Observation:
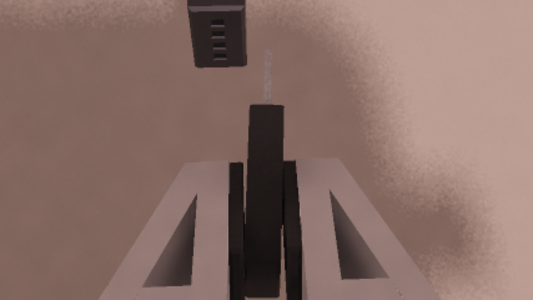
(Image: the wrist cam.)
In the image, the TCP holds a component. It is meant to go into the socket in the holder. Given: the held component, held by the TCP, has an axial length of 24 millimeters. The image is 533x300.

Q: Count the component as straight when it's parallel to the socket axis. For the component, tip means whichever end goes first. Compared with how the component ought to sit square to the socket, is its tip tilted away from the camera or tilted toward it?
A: Away from the camera
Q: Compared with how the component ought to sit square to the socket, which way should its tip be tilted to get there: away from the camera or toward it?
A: Toward it
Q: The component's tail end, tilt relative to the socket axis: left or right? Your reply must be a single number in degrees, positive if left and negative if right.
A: 3
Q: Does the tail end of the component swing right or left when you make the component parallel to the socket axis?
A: right
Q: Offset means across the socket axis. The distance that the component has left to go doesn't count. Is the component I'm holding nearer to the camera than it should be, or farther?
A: It's farther than it should be.
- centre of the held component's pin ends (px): [268, 68]
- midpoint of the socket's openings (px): [218, 40]
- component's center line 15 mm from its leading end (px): [264, 197]
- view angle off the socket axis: 62°
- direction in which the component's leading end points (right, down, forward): [-0.01, -0.86, 0.51]
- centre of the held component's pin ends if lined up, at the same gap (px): [218, 56]
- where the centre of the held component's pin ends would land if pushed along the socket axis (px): [268, 52]
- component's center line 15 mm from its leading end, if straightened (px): [272, 198]
